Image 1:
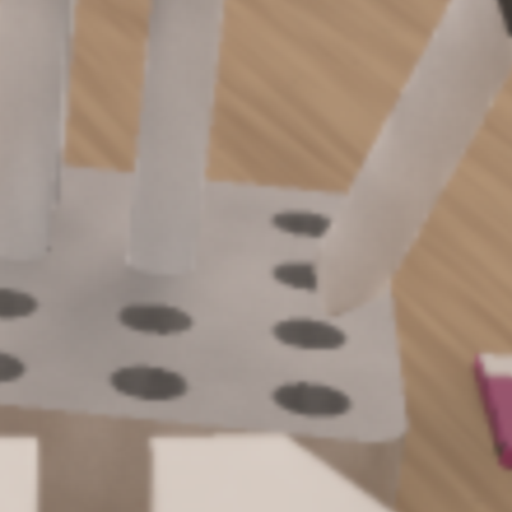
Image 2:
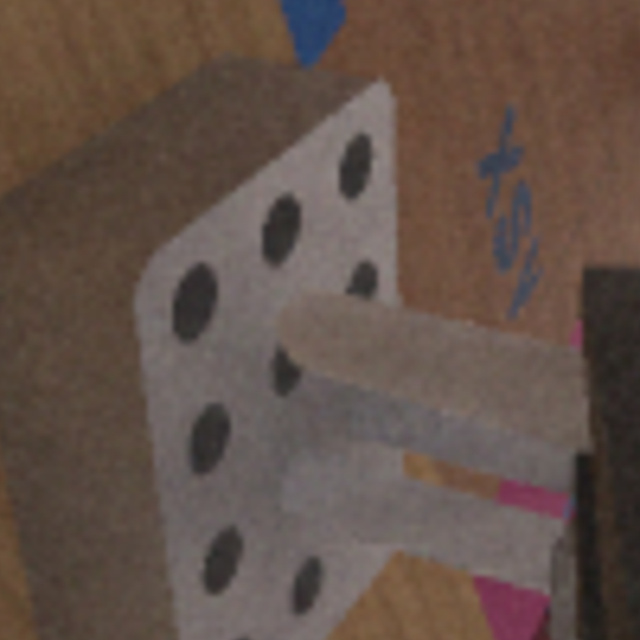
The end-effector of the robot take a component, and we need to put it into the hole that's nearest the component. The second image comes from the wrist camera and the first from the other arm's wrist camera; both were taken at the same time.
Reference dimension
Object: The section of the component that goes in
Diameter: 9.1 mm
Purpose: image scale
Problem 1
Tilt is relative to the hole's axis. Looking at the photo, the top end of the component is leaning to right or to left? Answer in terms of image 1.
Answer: right
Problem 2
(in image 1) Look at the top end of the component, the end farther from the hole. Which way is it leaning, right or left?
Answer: Right
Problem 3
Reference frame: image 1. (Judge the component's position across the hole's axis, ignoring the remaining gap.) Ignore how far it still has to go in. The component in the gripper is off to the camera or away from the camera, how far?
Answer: To the camera, 1.3 mm.
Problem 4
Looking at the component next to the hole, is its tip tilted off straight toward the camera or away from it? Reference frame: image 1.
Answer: Its tip is tilted off away from the camera.
